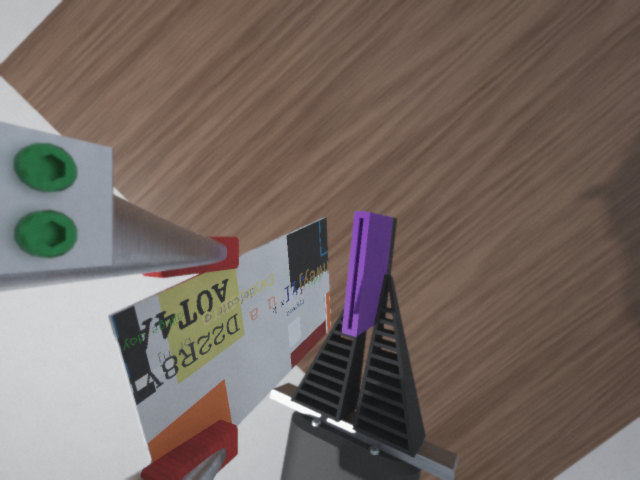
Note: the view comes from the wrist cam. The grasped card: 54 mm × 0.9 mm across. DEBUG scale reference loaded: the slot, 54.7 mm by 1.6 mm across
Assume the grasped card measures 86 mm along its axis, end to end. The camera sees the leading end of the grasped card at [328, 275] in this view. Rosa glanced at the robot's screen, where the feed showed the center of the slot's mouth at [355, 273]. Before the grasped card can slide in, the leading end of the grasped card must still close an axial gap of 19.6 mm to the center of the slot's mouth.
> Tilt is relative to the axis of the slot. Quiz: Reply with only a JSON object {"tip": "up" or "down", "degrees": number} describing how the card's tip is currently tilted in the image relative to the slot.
{"tip": "up", "degrees": 16}
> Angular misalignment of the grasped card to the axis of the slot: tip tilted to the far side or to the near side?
near side
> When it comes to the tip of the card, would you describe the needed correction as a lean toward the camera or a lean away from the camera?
Away
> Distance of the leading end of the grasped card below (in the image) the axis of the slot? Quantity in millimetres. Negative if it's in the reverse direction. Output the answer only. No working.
-1
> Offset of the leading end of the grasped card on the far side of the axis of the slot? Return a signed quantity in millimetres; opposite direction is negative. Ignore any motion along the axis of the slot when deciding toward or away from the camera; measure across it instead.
+4
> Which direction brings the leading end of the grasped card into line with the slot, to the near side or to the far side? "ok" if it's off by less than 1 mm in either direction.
near side
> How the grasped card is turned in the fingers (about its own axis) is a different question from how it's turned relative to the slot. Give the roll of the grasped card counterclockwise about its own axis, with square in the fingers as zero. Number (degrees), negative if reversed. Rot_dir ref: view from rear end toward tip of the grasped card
-7
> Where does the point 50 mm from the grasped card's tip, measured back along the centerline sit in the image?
[249, 335]
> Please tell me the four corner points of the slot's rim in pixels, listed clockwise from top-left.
[360, 219], [363, 219], [351, 327], [348, 326]
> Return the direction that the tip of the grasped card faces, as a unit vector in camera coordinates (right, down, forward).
[0.52, -0.29, 0.80]
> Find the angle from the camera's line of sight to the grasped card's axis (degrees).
39°
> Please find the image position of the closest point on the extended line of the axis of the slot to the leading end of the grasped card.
[337, 277]
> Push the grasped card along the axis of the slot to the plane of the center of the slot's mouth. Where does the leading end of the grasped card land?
[347, 272]
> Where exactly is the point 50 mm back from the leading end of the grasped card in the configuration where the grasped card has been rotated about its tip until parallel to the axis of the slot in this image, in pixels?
[249, 290]
